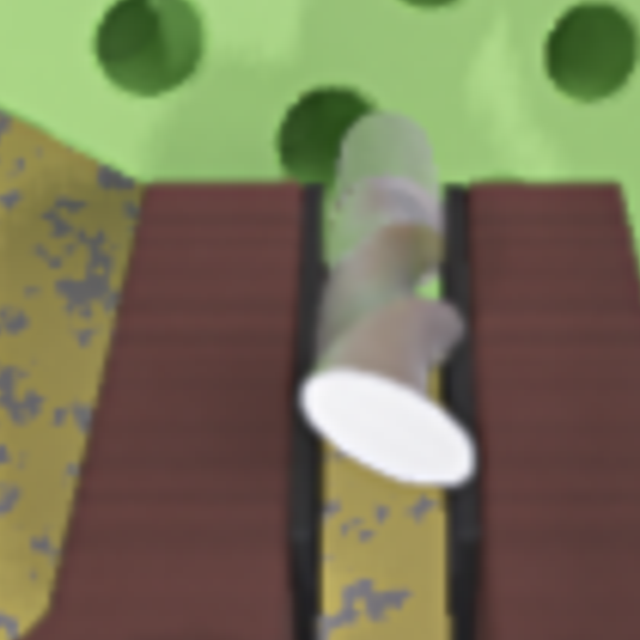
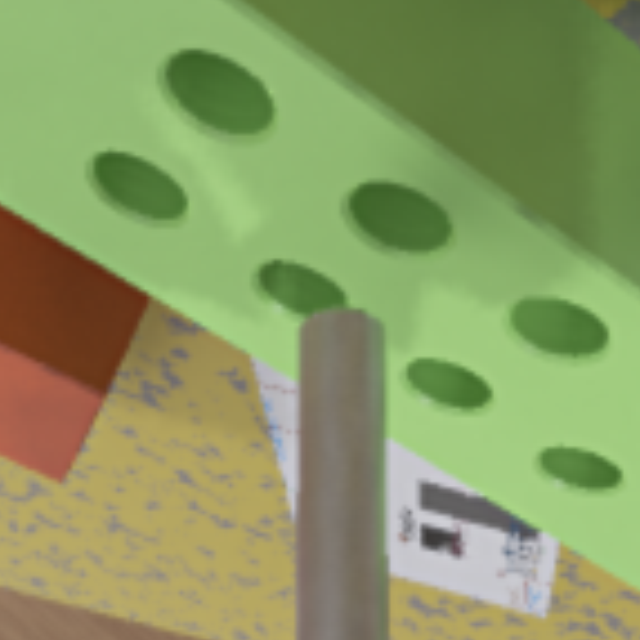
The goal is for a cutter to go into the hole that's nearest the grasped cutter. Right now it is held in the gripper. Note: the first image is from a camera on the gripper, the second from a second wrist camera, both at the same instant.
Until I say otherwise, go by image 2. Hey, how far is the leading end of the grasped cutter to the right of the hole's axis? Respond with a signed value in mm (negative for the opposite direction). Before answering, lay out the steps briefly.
Leading end at (342, 323), hole at (397, 223)
Gap along the axis ≈ 11.9 mm
Pushed straight in, it lands at (380, 224)
Its miss has a component of 15.3 px left
Scale that way ≈ 10.17 px/mm
Offset = 15.3 / 10.17 = 1.5 mm
Answer: -1.5
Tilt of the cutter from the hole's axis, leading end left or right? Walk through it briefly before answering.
Leading end at (342, 323)
20 mm back along its center line: (342, 520)
If it were straight, that would be at (271, 503)
The difference has a component of 71.6 px right
At about 10.87 px/mm, that's 71.6 / 10.87 = 6.6 mm
Its back end leans asin(6.6 / 20) = 19° that way, so its leading end points left
Answer: left
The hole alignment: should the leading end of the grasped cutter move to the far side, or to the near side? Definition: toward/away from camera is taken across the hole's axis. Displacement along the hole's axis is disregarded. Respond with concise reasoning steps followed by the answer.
Image 2: leading end at (342, 323), hole at (397, 223)
Image 1: leading end at (386, 155), hole at (331, 140)
Let g be the gap along the axis, d the offset away from image 2's camera, and s the offset to the right in image 2
s ≈ -1.5 mm
In image 2 it looks 10.6 mm out along the axis: 0.82 g + 0.57 d = 10.6
In image 1 it looks -1.8 mm across the axis (down is positive): -0.9 d + 0.44 s = -1.8
Solving: g = 12.0 mm, d = 1.3 mm
Answer: near side
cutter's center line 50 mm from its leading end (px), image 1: (387, 269)
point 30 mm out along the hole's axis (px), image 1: (436, 214)
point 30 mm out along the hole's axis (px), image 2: (296, 486)
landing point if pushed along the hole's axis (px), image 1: (347, 129)
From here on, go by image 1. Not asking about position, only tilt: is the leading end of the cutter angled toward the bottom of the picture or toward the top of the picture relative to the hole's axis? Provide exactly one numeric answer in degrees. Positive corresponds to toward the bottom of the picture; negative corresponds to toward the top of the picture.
4
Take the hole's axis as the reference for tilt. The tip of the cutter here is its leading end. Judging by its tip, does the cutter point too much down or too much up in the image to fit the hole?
down
